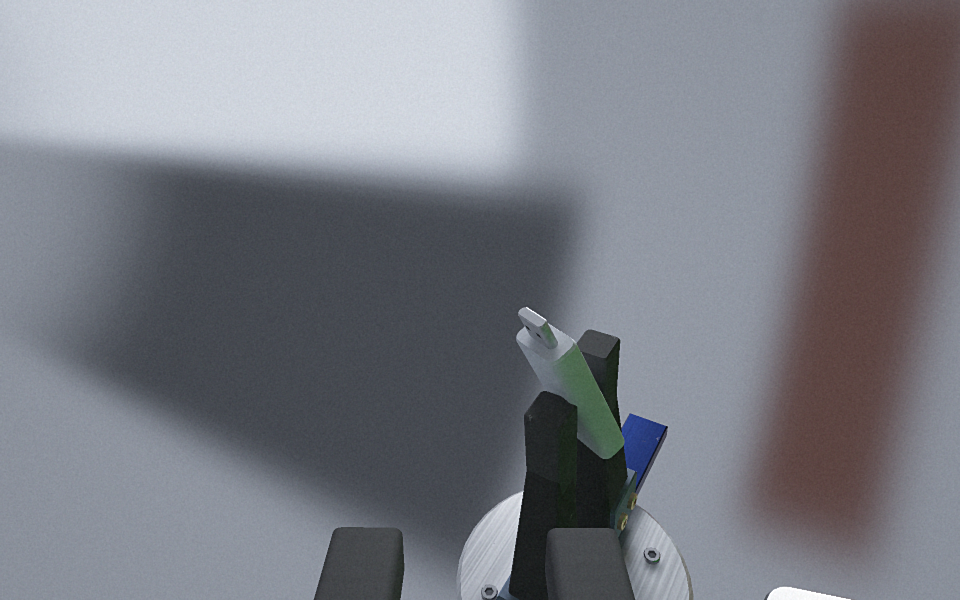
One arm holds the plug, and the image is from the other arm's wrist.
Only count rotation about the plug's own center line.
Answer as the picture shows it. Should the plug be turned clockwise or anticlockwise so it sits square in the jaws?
Anticlockwise
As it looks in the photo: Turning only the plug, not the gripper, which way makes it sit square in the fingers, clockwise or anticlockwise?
Anticlockwise
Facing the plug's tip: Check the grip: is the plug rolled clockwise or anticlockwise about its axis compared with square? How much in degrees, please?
Clockwise, 26.8°
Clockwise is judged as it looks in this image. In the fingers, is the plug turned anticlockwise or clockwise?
Clockwise
